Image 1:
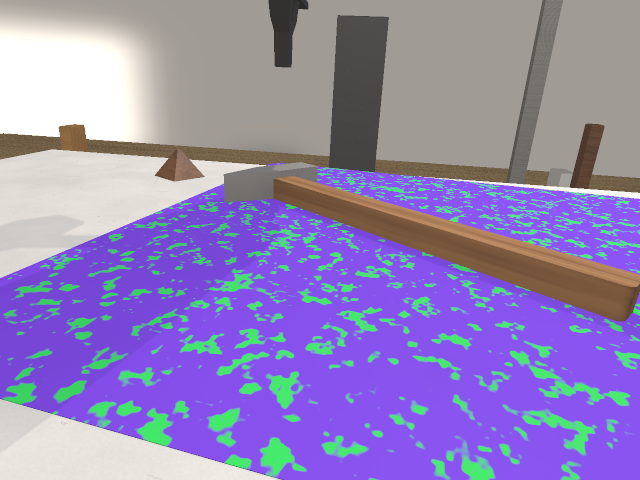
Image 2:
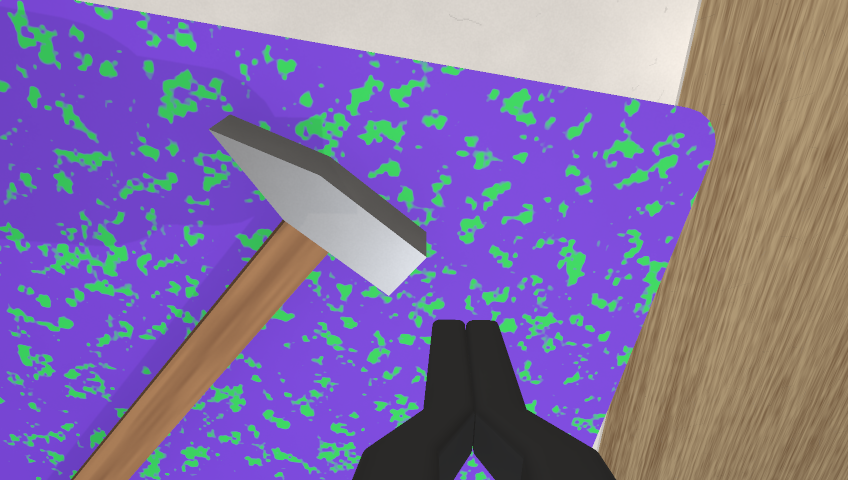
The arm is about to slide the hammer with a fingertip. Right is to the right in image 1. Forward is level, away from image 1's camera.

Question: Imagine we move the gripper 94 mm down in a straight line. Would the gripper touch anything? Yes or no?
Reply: No
